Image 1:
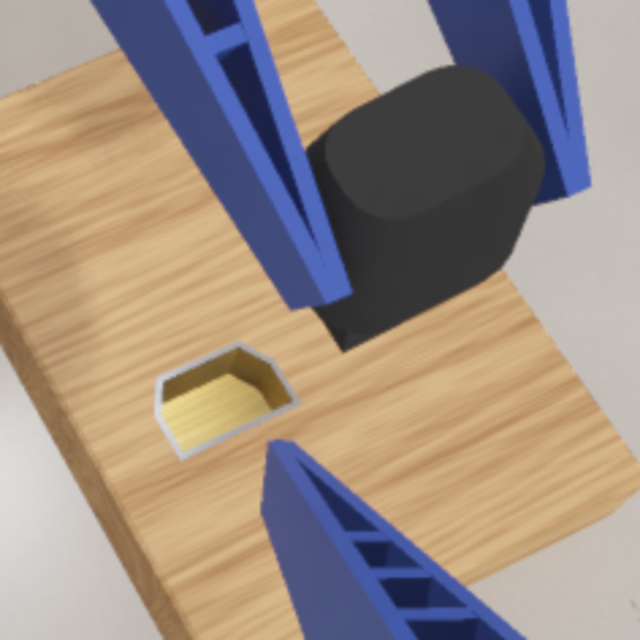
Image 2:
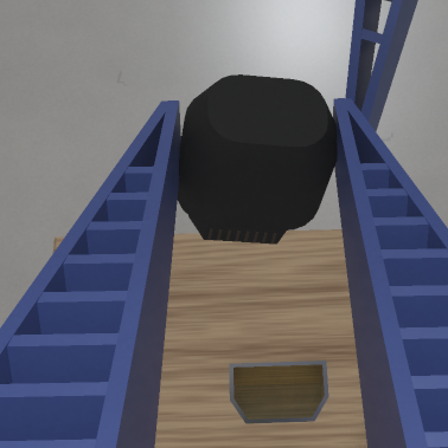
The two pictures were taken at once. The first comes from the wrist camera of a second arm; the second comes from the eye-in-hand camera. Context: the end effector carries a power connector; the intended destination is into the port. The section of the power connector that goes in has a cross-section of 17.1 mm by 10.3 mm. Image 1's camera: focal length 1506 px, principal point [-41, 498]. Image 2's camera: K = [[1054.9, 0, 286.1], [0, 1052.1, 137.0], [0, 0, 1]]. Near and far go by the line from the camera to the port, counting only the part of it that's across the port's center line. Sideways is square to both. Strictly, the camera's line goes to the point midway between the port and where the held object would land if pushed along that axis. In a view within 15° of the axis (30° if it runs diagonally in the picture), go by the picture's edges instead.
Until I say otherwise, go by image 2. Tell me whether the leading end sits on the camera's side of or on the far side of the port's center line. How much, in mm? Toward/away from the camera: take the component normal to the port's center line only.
11.4 mm to the far side
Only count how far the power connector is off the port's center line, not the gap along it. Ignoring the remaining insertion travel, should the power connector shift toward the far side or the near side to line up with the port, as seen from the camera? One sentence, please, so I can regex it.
It should shift toward the near side.
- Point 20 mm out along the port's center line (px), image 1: [243, 329]
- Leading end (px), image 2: [240, 215]
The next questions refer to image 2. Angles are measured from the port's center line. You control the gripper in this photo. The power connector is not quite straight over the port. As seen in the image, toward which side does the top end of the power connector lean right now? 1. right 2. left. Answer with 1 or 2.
1
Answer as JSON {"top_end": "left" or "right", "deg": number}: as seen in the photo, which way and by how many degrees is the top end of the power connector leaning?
{"top_end": "right", "deg": 9}
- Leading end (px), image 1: [388, 281]
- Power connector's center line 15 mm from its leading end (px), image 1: [405, 215]
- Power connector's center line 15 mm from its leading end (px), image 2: [253, 165]
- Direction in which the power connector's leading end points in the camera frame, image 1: [0.16, 0.30, 0.94]
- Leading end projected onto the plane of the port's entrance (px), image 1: [301, 445]
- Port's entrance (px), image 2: [279, 391]
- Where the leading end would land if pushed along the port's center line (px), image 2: [245, 338]
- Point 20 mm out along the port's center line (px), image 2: [280, 347]
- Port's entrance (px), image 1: [219, 395]
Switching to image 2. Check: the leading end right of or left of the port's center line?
Left
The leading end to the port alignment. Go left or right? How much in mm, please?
6.6 mm right
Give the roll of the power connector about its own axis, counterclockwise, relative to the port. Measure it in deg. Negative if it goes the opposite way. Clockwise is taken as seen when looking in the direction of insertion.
-1
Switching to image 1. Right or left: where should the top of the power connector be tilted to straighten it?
right
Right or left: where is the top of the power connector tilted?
left
